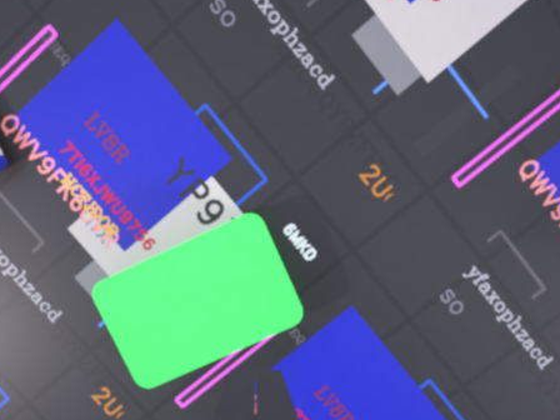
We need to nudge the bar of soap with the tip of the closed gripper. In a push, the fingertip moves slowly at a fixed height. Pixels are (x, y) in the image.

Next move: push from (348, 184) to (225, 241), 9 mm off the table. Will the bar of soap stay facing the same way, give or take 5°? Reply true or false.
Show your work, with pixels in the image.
In the image, it goes mostly left.
The center of mass is at (200, 298).
The push's line passes above the center of mass.
Pushing left, above the center of mass, turns it counterclockwise.
Answer: false
